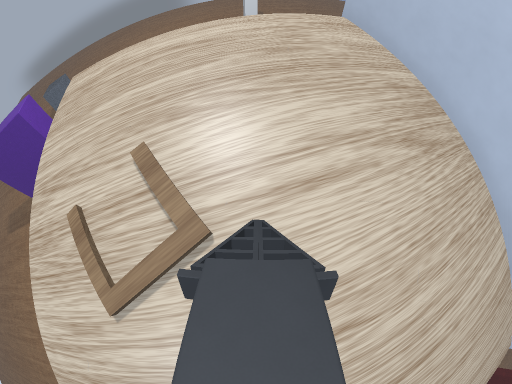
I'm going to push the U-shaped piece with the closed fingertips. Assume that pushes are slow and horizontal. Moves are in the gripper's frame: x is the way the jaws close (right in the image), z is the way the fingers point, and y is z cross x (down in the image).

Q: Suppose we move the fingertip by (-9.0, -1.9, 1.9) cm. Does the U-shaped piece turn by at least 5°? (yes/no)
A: yes
